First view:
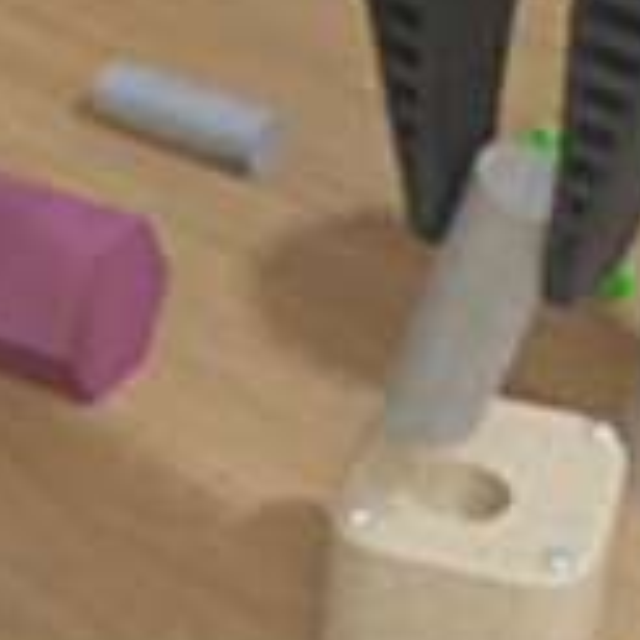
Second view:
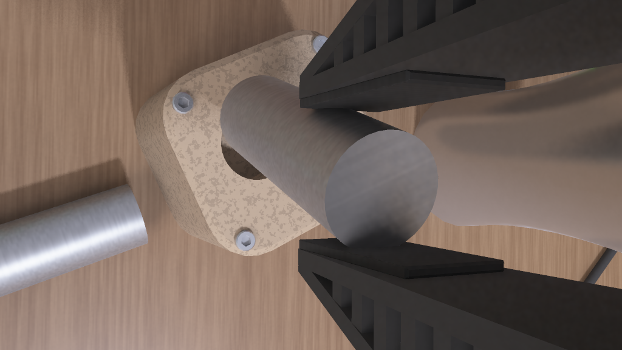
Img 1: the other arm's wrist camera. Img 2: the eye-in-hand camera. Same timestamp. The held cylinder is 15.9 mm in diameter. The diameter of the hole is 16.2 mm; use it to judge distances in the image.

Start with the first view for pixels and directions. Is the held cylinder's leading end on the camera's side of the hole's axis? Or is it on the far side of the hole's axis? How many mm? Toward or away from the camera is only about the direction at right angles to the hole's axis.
2 mm to the camera's side
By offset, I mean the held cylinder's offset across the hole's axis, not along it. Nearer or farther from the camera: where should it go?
farther
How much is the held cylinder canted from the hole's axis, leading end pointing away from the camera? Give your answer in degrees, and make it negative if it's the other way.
9
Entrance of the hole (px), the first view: (462, 492)
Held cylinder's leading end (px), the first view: (431, 407)
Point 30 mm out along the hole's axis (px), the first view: (481, 335)
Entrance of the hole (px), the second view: (256, 143)
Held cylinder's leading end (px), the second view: (260, 117)
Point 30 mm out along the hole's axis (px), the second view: (313, 135)
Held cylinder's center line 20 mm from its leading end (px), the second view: (300, 141)
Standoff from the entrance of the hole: 17 mm
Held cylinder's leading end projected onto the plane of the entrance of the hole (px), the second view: (234, 123)
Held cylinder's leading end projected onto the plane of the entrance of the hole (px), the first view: (421, 495)
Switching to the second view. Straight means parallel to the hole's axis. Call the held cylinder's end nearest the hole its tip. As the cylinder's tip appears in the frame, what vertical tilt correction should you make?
Tip tilted down
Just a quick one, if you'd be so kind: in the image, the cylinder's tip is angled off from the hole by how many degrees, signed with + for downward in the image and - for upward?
-16°
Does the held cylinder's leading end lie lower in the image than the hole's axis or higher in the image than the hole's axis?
Higher
